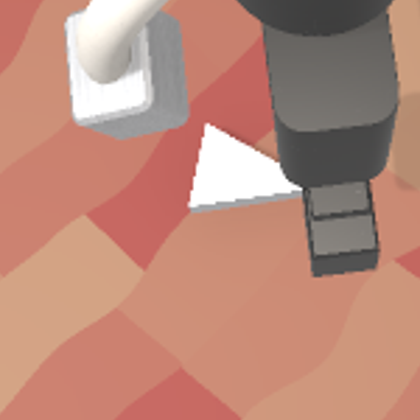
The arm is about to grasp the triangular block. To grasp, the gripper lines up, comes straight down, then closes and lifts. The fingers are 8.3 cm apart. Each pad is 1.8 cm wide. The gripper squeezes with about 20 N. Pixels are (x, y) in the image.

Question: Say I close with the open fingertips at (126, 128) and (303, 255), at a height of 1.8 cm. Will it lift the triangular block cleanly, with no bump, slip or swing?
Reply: No.
